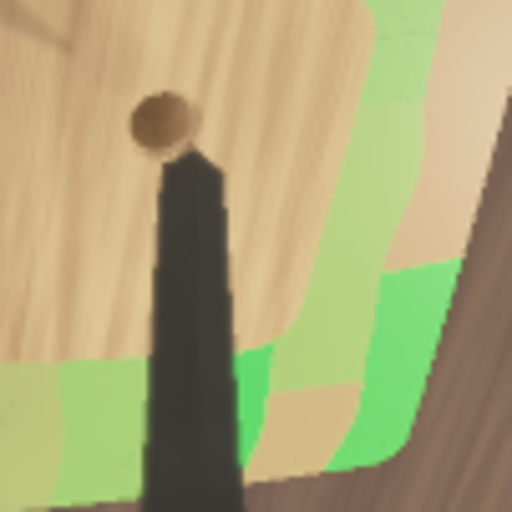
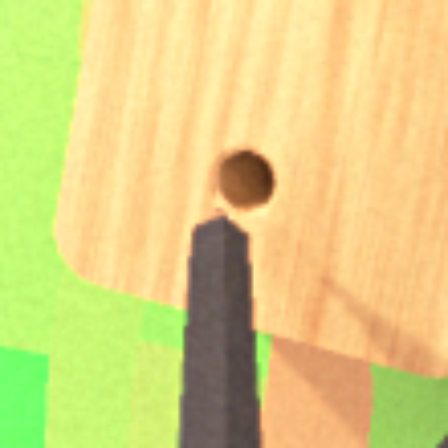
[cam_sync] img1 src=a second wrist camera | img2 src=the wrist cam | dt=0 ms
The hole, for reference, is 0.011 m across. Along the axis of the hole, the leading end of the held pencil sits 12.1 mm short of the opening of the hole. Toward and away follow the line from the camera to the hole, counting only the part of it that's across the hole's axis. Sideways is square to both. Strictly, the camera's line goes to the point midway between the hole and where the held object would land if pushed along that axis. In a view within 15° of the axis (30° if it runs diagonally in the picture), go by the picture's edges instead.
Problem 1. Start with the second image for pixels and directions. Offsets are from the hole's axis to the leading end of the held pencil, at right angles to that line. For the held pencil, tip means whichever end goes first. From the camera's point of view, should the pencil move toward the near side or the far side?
Toward the near side.

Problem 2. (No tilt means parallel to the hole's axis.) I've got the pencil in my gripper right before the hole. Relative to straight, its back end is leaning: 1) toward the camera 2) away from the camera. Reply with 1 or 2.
1

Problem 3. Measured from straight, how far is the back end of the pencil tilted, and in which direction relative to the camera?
9°, toward the camera

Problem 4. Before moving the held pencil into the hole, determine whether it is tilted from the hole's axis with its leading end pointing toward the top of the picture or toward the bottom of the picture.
Up

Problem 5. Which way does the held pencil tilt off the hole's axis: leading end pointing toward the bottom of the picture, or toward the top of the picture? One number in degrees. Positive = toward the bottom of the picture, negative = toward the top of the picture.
-19

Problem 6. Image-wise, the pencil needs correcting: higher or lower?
Higher
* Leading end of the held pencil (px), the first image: [190, 146]
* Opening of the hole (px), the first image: [162, 125]
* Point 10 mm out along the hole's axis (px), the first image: [180, 157]
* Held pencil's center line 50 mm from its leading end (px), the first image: [190, 298]
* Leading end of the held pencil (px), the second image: [218, 210]
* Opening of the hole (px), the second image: [244, 181]
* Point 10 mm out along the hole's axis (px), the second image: [228, 190]
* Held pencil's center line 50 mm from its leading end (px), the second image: [218, 354]
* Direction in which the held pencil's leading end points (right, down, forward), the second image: [0.00, -0.27, 0.96]
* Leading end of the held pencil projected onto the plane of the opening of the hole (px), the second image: [238, 199]
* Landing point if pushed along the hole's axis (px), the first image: [169, 107]

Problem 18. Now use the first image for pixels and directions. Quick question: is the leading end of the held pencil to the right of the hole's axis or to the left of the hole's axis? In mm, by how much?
Right, 2.3 mm

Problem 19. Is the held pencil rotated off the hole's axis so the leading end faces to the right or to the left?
Right

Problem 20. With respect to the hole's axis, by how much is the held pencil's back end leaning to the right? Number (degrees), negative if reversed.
-10
